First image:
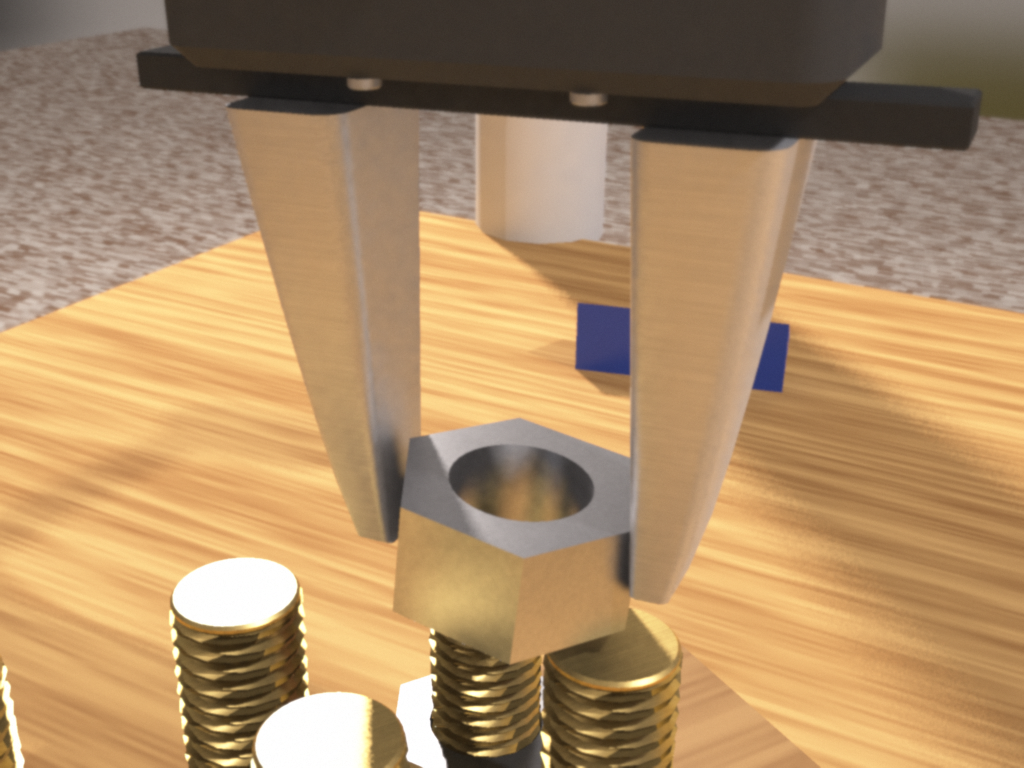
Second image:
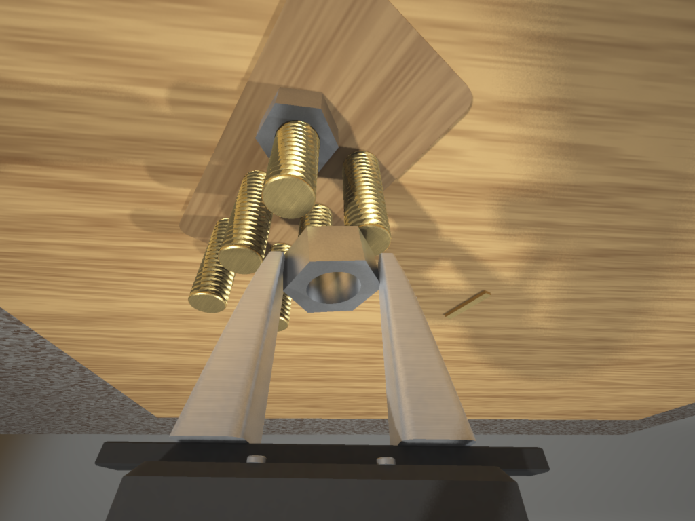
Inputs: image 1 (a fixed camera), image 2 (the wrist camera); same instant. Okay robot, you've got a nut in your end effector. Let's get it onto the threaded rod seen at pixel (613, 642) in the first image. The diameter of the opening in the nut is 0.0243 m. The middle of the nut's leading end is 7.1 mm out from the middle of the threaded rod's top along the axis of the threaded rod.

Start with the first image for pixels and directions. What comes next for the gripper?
Tilt the nut's back end 6° left and 2° to the far side, pivoting on its leading end. Move the nut 18.3 mm right and 6.2 mm to the near side. Then slide it straight on.
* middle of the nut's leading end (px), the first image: [508, 582]
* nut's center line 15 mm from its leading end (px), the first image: [518, 508]
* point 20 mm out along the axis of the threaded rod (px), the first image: [619, 540]
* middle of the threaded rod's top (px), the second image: [368, 242]
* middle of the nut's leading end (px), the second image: [329, 254]
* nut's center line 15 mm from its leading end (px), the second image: [332, 279]
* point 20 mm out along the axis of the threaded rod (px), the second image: [371, 274]
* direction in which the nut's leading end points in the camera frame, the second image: [-0.12, -0.76, 0.64]
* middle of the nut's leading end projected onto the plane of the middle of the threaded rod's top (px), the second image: [329, 244]
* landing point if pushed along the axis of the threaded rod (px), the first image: [508, 616]
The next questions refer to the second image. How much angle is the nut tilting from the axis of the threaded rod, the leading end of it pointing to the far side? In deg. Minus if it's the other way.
-1
